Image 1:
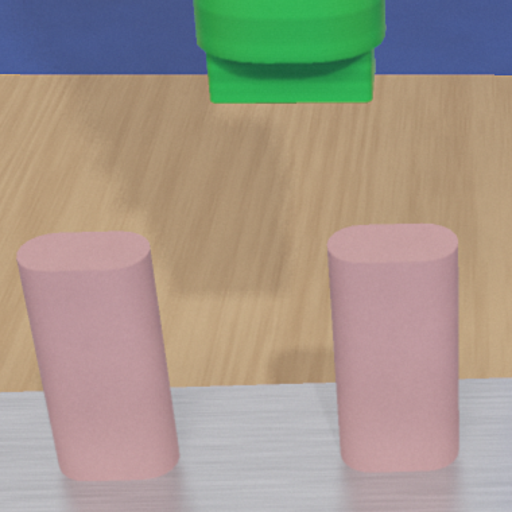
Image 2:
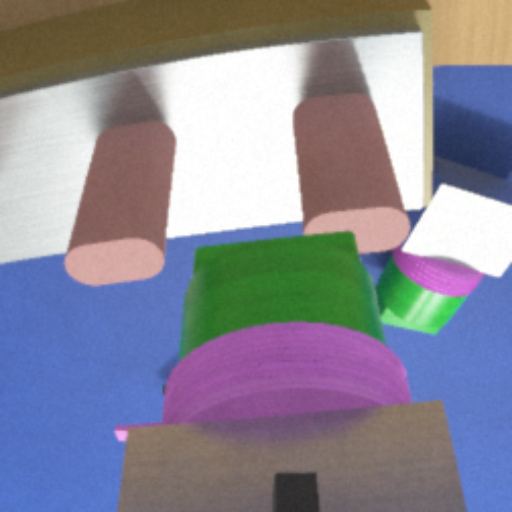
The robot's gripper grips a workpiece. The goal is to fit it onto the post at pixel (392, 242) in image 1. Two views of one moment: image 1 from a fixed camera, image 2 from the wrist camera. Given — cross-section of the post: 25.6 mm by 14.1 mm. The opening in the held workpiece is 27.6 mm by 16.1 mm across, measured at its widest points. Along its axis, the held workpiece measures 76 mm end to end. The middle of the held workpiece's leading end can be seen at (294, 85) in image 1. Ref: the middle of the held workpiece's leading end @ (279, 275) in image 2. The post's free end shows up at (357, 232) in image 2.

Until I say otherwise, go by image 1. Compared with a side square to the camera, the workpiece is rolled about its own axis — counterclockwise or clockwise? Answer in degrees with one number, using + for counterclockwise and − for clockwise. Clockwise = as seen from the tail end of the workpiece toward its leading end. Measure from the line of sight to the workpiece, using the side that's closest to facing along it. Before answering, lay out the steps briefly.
Across its leading end, its midline runs from (214, 86) to (374, 85)
Square to the camera, that would run from (214, 88) to (373, 82)
So it's rolled about 5° clockwise
=> -5
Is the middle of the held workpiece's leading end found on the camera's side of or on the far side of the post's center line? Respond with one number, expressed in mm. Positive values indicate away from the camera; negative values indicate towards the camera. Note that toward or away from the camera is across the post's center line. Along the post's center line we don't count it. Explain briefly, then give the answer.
Image 1: leading end at (294, 85), post at (392, 242)
Image 2: leading end at (279, 275), post at (357, 232)
Let g be the gap along the axis, d the offset away from image 1's camera, and s the offset to the right in image 1
s ≈ -17.3 mm
In image 1 it looks 30.8 mm out along the axis: 0.85 g + 0.53 d + 0.02 s = 30.8
In image 2 it looks 5.7 mm out along the axis: 0.67 g - 0.74 d + 0.03 s = 5.7
Solving: g = 26.8 mm, d = 15.8 mm
=> +15.8
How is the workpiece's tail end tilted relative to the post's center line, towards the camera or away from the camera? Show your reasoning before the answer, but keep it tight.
If it were straight, the workpiece would be seen about 64° from end-on
It's seen about 69° from end-on
Its tail end leans 69 - 64 = 5° away from the camera, so its leading end points towards the camera
=> Away
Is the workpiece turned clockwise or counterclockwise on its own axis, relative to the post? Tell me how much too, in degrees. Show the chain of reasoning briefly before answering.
Across its leading end, its midline runs from (214, 86) to (374, 85)
Matched to the post, that would run from (214, 86) to (374, 84)
So it's rolled about 1° clockwise
=> 1 degree clockwise
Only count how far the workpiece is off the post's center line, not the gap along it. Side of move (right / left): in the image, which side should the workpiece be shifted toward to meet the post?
Right
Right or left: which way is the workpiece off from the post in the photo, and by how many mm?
Left, 17.3 mm
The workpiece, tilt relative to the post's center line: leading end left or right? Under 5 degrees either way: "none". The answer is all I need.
none
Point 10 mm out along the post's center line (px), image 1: (391, 198)
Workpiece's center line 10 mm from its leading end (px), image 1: (291, 35)
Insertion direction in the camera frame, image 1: [0.01, 0.81, 0.58]
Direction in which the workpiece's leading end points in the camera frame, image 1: [0.00, 0.86, 0.51]
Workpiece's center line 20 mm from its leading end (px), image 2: (283, 349)
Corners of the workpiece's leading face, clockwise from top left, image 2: (193, 246), (354, 229), (357, 303), (210, 318)
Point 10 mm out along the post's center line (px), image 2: (362, 261)
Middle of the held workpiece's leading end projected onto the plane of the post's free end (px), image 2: (273, 191)
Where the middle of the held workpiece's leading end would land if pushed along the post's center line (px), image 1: (303, 205)
